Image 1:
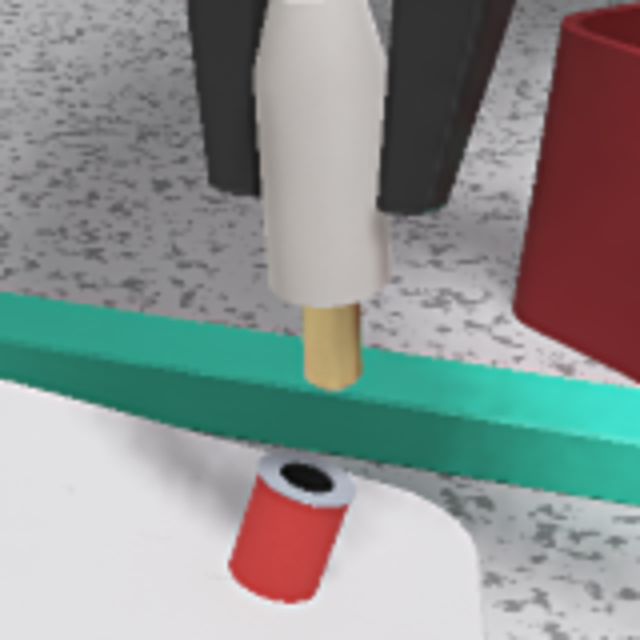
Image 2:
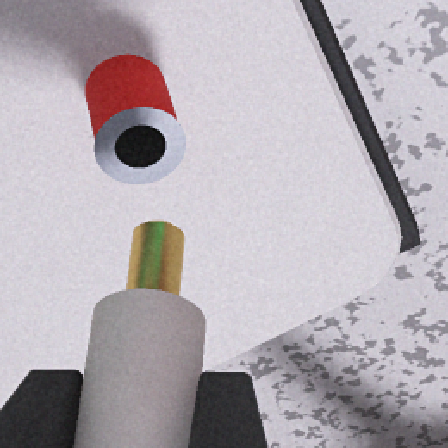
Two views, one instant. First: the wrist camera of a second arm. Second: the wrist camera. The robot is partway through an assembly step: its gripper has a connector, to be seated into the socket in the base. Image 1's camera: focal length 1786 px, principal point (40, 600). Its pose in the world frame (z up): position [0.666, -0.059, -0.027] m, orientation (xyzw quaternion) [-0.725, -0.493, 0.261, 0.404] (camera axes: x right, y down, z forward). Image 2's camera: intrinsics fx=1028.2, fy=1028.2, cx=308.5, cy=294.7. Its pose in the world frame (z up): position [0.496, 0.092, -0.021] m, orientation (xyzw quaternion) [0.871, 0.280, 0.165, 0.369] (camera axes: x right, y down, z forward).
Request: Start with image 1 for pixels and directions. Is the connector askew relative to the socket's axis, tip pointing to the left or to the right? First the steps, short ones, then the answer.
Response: Tip at (334, 379)
30 mm back along its center line: (320, 78)
If it were straight, that would be at (440, 74)
The difference has a component of 110.9 px to the left
At about 11.73 px/mm, that's 110.9 / 11.73 = 9.5 mm
Its rear end leans asin(9.5 / 30) = 18° that way, so its tip points to the right
Answer: right

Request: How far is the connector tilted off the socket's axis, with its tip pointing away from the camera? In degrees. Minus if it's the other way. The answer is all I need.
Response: 10
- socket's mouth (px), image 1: (307, 478)
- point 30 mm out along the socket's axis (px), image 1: (404, 199)
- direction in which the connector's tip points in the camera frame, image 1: [0.14, 0.78, 0.61]
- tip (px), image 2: (159, 230)
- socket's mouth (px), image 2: (140, 146)
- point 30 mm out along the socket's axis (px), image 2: (188, 330)
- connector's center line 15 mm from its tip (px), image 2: (145, 354)
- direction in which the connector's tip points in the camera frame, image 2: [0.01, -0.84, 0.54]
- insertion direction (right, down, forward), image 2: [-0.26, -0.66, 0.70]
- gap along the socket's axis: 12.1 mm
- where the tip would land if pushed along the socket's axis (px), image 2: (142, 164)
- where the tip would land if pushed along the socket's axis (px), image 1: (297, 486)

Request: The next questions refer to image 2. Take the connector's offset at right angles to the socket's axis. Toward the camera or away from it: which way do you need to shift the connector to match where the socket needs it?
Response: Toward

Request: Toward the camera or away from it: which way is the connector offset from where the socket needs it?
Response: Away
